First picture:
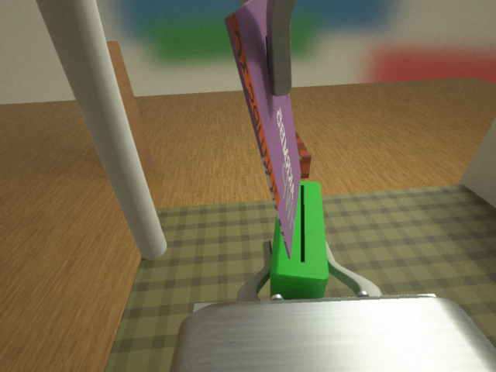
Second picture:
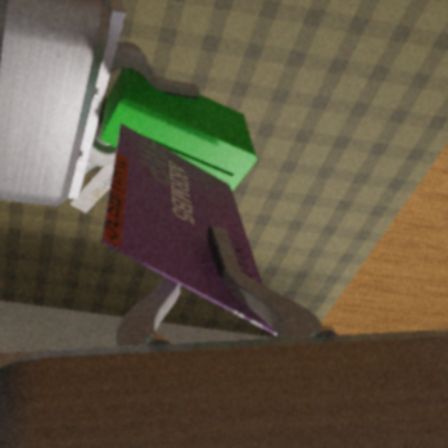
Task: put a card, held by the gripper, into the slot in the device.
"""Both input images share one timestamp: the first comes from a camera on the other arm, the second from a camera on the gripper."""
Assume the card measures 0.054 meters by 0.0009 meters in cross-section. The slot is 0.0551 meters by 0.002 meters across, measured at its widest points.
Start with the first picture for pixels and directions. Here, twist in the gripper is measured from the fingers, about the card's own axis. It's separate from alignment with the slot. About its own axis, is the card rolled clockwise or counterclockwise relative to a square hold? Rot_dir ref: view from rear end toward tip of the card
clockwise

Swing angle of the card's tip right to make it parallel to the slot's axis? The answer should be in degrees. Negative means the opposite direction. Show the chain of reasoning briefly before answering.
Tip at x=295, y=209
50 mm back along its center line: x=278, y=117
If it were straight, that would be at x=304, y=110
The difference has a component of 25.0 px left
At about 2.79 px/mm, that's 25.0 / 2.79 = 9.0 mm
Its rear end leans asin(9.0 / 50) = 10° that way, so its tip points right
Answer: -10

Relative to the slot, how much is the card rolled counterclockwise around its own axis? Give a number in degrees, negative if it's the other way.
-5

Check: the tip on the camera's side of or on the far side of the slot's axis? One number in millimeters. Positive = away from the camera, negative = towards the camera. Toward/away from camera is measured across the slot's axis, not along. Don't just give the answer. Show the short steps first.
The first picture: tip at x=295, y=209, slot at x=302, y=217
The second picture: tip at x=175, y=154, slot at x=180, y=152
Let g be the gap along the axis, d the offset away from the first picture's camera, and s the offset to the right in the first picture
s ≈ -3.8 mm
In the first picture it looks 3.2 mm out along the axis: 0.7 g + 0.71 d + 0.01 s = 3.2
In the second picture it looks -1.8 mm across the axis (right is positive): 0.81 d - 0.59 s = -1.8
Solving: g = 9.7 mm, d = -5.0 mm
Answer: -5.0

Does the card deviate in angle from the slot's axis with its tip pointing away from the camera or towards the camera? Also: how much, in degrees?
6 degrees away

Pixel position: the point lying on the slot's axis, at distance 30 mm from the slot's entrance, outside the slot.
x=308, y=170

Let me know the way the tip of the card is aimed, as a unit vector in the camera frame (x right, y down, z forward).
[0.25, 0.73, 0.64]

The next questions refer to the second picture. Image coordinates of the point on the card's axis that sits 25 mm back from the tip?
x=179, y=181

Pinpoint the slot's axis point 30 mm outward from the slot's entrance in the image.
x=183, y=196

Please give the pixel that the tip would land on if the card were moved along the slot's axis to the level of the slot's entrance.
x=175, y=141

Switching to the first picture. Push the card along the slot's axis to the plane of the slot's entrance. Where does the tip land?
x=294, y=223
